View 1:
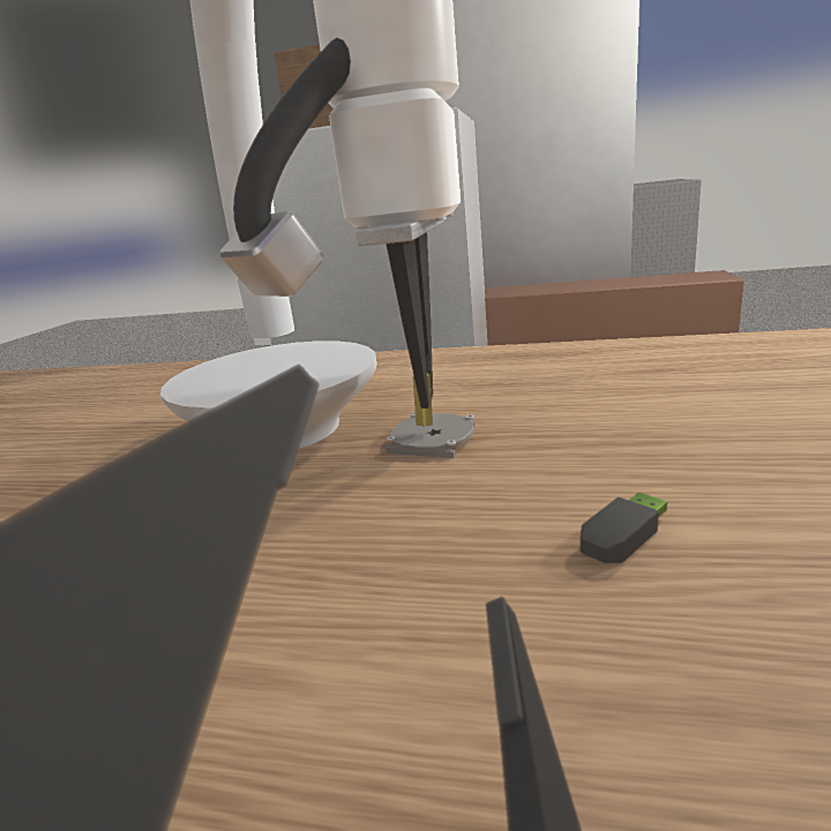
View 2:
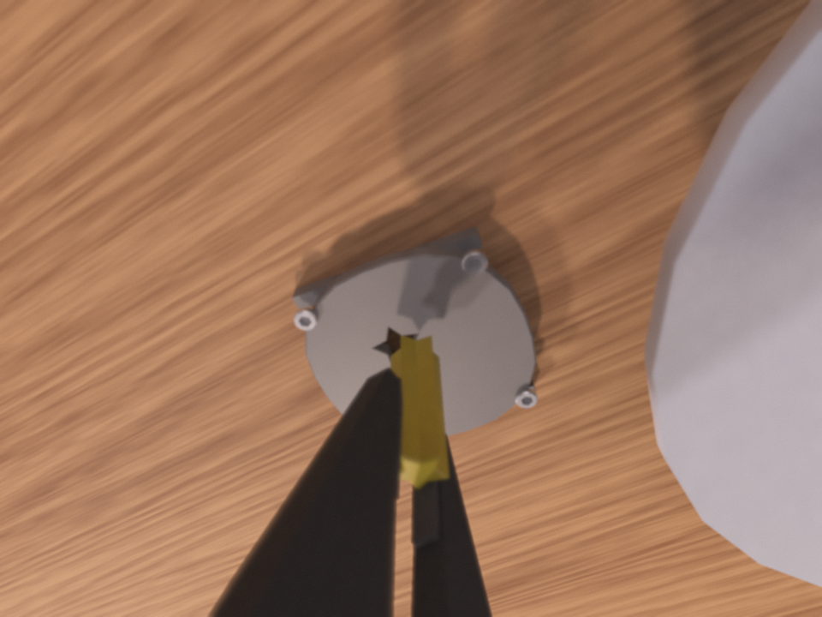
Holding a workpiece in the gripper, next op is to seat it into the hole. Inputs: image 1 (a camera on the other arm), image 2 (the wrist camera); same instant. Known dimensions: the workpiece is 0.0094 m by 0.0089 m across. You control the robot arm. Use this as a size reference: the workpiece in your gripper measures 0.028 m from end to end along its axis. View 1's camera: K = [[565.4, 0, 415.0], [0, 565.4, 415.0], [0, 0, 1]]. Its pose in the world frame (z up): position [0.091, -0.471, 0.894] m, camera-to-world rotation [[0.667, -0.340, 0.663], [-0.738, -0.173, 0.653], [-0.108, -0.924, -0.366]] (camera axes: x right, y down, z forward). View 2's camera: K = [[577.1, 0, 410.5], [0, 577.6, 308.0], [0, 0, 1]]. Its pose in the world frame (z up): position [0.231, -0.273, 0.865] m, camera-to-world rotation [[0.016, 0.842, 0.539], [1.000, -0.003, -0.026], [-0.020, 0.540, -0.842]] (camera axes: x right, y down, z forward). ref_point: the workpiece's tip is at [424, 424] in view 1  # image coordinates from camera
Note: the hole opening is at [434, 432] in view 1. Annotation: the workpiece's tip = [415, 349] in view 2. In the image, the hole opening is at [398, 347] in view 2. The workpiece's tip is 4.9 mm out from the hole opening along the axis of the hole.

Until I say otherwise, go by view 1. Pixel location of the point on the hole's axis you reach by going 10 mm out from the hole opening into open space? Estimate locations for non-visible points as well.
[432, 415]
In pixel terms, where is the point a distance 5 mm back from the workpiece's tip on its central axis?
[424, 416]
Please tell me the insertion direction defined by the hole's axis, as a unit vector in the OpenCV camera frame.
[0.11, 0.92, 0.37]
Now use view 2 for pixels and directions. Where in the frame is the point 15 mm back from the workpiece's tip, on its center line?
[417, 409]
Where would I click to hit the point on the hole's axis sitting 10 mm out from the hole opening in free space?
[396, 379]
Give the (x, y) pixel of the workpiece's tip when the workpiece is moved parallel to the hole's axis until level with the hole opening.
[415, 334]
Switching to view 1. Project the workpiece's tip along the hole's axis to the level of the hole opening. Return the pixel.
[425, 433]
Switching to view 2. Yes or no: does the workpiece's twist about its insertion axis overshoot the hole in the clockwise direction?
No
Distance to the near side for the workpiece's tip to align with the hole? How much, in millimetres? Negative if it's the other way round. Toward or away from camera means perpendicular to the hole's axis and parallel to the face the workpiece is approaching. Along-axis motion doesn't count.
-3.2
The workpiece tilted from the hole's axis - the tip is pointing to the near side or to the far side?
near side
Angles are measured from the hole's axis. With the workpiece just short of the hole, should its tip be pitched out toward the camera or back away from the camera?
Back away from the camera
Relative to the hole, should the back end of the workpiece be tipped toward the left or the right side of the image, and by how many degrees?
Toward the left side, 2 degrees
